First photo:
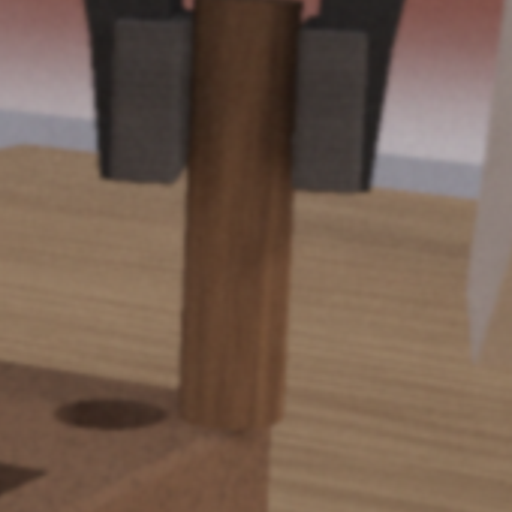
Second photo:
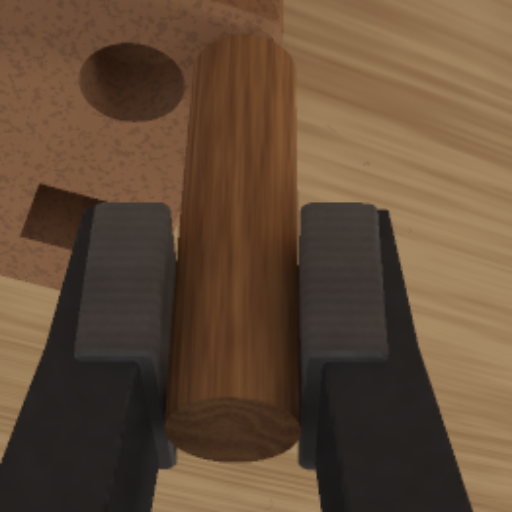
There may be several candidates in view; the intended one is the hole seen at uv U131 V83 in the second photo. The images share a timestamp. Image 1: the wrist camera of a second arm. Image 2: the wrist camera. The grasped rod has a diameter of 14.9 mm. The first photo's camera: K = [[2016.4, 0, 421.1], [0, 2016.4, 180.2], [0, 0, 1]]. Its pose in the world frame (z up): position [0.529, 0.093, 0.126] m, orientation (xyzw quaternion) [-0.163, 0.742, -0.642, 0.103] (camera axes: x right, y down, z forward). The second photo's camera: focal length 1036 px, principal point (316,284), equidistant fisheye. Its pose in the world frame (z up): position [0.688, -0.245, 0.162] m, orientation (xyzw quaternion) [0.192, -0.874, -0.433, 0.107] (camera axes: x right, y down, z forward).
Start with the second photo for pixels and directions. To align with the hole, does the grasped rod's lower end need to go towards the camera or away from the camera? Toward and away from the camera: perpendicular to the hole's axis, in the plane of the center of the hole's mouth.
away
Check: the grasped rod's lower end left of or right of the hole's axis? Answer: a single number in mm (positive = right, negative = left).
16.2
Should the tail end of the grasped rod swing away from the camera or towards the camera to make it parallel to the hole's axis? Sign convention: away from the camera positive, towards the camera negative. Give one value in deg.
0.0
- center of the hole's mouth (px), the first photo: (109,414)
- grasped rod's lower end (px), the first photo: (231,415)
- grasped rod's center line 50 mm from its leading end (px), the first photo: (246,58)
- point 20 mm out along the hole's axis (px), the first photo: (114,272)
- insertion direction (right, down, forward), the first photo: [-0.06, 0.99, 0.15]
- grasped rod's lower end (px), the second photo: (244,73)
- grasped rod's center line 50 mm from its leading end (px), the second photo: (234,368)
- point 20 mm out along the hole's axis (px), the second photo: (116,184)
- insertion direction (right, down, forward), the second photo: [-0.02, -0.80, 0.60]
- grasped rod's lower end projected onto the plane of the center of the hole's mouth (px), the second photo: (244,73)
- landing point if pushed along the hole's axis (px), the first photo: (230,416)
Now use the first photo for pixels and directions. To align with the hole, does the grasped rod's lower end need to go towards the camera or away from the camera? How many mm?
towards, 0.5 mm
